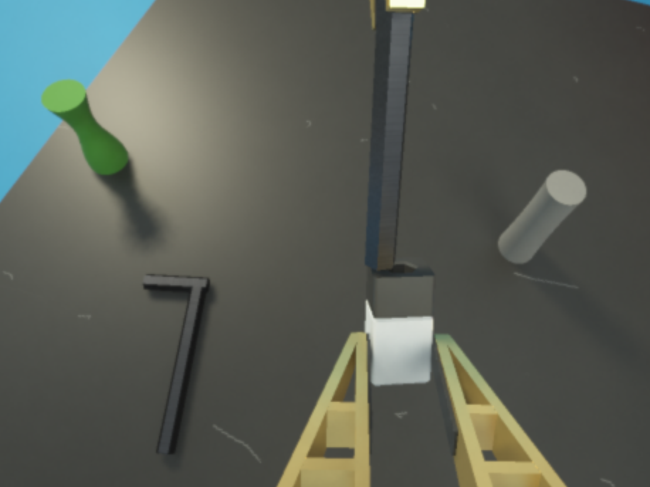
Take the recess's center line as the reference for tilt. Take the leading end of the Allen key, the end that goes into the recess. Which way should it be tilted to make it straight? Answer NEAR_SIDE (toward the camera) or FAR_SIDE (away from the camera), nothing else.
NEAR_SIDE
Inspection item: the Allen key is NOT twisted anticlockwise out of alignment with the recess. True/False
False
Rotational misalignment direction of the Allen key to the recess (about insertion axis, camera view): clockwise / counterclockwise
counterclockwise
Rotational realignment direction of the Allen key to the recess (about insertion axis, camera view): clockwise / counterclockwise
clockwise
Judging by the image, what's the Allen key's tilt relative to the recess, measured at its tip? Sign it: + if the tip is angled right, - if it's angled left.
-2°
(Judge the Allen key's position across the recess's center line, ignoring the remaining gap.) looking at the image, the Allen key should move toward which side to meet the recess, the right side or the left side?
the right side
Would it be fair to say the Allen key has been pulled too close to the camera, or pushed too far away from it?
pulled
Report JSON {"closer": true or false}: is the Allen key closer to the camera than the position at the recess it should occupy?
{"closer": true}
